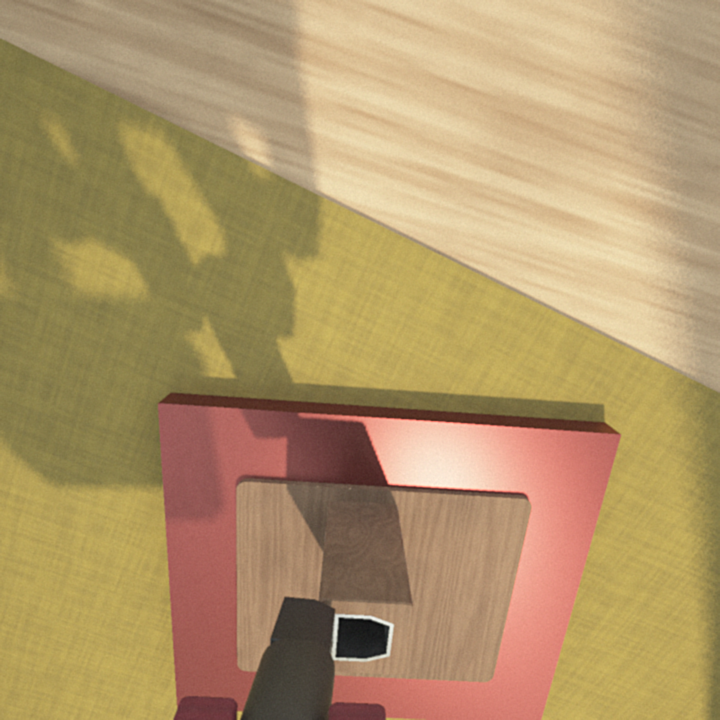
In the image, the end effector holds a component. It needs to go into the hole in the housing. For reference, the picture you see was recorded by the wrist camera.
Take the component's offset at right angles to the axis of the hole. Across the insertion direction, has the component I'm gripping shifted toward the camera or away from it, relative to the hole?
It has shifted toward the camera.
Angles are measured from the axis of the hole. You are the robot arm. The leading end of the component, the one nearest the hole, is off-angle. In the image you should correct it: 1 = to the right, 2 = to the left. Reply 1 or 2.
2
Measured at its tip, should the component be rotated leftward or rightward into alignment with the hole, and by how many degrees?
Leftward, 3.5°
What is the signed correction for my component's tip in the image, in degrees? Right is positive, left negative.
-3.5°
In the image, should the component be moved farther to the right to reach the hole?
Yes
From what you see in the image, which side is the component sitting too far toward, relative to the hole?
The left
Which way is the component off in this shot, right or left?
It's off to the left.
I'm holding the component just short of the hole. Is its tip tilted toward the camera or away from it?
Away from the camera.
